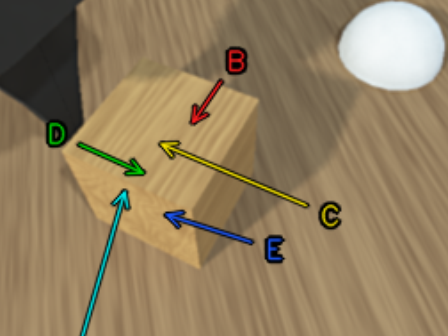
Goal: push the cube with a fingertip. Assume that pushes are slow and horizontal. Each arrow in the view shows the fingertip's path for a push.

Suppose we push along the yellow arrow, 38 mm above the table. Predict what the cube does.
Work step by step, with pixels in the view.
The push goes from (306, 205) to (161, 144).
In the view, it goes mostly left.
The center of mass is at (171, 163). Projected to the push's height, it's at (168, 147).
The push's line passes through the center of mass.
Pushing left, through the center of mass, slides it with almost no turn.
Answer: It slides along with almost no turn.
